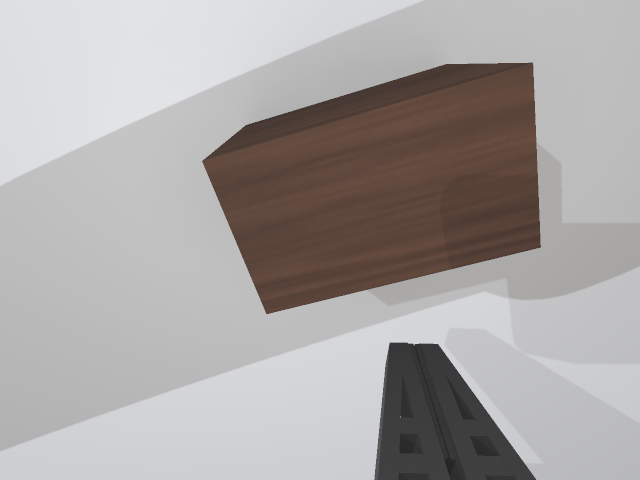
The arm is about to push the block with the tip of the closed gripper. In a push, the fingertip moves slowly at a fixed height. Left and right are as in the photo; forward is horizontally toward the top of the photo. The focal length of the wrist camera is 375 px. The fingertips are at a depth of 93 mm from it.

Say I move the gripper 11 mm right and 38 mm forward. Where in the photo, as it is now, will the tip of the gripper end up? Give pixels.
[481, 211]

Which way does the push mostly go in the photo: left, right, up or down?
up

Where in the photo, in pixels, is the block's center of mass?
[366, 175]

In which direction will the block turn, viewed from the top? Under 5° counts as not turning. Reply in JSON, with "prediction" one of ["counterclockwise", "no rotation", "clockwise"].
{"prediction": "counterclockwise"}
